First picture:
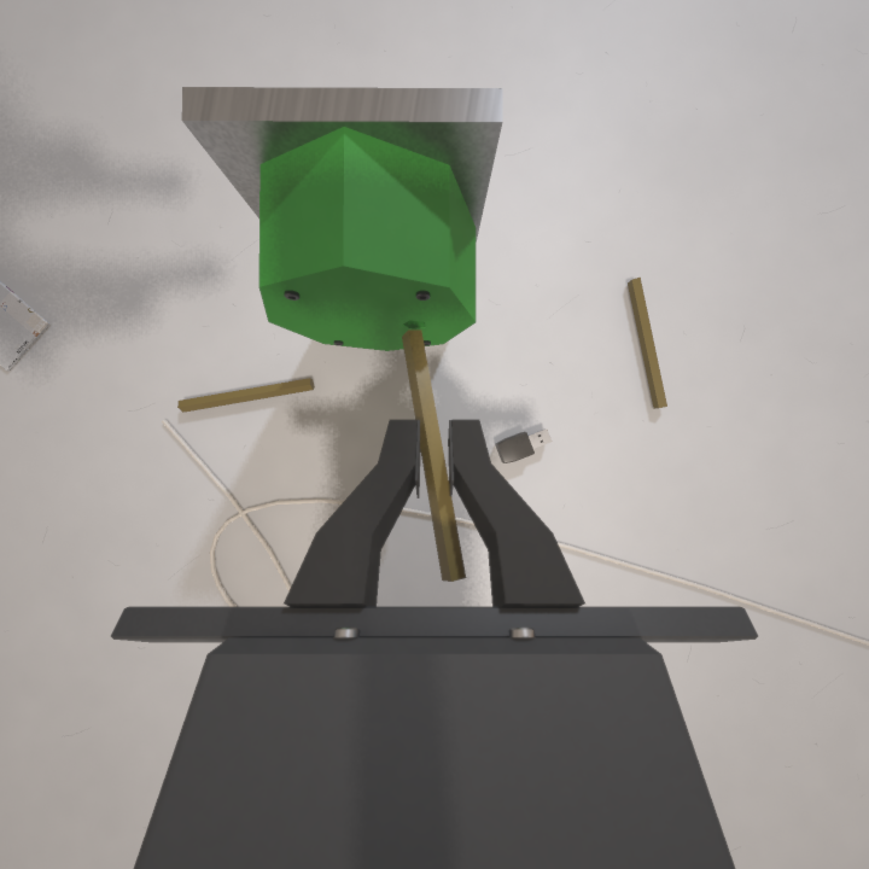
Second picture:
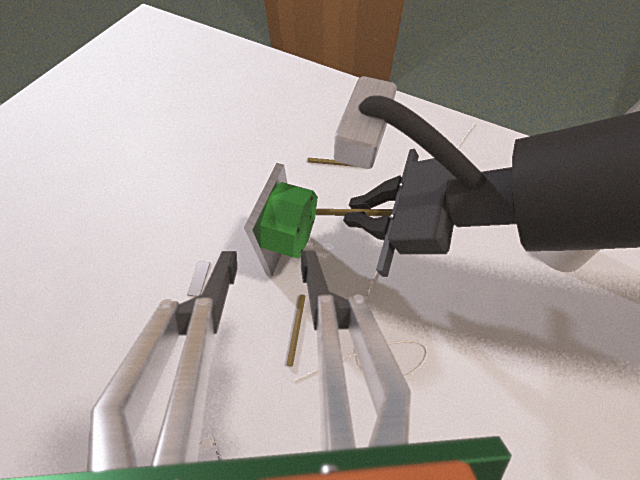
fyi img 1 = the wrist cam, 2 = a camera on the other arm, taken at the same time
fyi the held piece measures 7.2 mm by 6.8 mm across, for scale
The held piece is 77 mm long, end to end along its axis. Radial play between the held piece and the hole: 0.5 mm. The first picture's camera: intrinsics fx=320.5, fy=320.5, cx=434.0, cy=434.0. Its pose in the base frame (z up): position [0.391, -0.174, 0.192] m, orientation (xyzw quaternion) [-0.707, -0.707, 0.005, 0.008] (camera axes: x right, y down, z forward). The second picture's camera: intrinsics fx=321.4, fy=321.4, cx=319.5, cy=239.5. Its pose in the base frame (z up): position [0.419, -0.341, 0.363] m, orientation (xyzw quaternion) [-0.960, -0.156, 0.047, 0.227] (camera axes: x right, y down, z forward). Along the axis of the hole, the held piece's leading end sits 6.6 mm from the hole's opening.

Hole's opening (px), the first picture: (414, 324)
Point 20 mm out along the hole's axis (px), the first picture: (414, 379)
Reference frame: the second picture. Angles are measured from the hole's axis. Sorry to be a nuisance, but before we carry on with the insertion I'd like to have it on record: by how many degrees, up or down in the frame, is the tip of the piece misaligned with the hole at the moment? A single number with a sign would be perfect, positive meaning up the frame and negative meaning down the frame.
-14°
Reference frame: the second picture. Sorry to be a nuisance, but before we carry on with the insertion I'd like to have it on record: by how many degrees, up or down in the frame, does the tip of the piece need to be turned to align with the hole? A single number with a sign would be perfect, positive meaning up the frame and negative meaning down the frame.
+14°
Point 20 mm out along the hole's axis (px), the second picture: (329, 220)
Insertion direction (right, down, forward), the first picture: [0.00, -1.00, 0.02]
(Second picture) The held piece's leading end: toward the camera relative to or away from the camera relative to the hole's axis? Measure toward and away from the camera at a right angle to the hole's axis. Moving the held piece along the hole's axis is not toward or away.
Toward
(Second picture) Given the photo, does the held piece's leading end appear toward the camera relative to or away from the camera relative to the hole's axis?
Toward
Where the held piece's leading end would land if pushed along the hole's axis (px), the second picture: (310, 210)
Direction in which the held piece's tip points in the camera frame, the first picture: [-0.17, -0.96, 0.22]
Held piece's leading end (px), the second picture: (316, 212)
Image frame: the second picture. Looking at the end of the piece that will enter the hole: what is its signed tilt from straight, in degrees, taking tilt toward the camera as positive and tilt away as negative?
-6°
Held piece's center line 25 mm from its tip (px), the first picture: (425, 404)
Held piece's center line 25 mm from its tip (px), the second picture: (340, 212)
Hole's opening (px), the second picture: (311, 215)
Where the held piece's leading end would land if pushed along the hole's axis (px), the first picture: (412, 315)
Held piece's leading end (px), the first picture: (412, 335)
